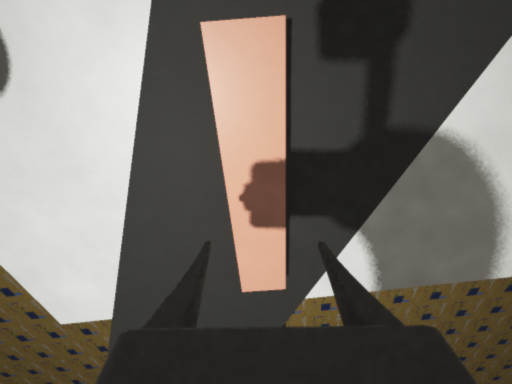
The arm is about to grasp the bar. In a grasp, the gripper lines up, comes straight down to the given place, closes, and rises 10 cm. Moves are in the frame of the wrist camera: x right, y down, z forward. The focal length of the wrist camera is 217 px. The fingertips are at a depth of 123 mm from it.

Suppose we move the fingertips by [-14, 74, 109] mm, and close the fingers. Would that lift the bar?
No.

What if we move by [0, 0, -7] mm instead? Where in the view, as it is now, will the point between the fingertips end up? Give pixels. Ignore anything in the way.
[265, 246]

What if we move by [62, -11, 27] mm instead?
[353, 218]

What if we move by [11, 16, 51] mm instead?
[276, 248]

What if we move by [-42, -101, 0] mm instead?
[191, 65]

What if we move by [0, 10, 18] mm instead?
[264, 252]

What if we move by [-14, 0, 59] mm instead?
[246, 227]

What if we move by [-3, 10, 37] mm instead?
[258, 245]

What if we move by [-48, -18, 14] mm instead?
[187, 209]
